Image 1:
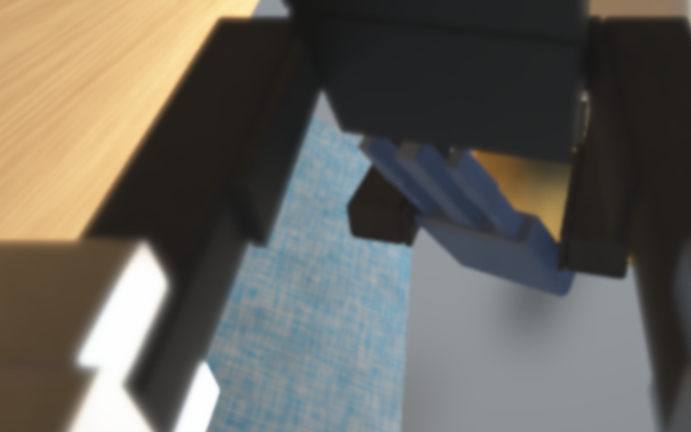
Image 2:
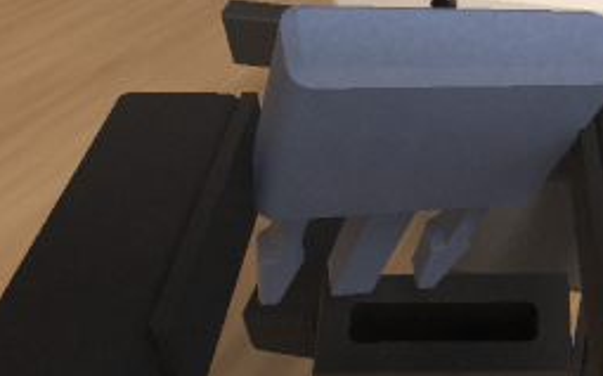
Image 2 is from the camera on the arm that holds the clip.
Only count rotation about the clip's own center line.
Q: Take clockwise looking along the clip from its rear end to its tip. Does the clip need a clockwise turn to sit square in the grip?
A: Yes

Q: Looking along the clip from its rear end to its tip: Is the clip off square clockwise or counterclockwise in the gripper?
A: Counterclockwise

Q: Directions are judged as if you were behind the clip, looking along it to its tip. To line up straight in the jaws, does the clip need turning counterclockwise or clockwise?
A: Clockwise

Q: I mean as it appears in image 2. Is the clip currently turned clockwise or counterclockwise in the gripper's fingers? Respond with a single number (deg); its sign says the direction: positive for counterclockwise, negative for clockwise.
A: 13
